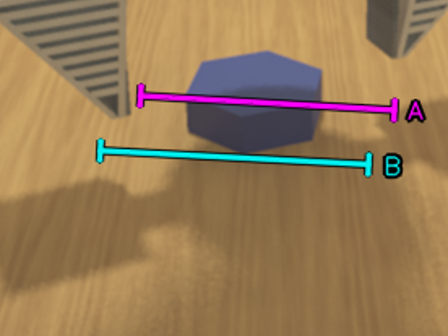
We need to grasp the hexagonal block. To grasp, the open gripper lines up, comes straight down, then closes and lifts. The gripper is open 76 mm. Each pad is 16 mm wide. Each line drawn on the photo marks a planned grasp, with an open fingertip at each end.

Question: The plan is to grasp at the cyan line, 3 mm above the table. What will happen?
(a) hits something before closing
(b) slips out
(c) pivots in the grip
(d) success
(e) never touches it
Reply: b
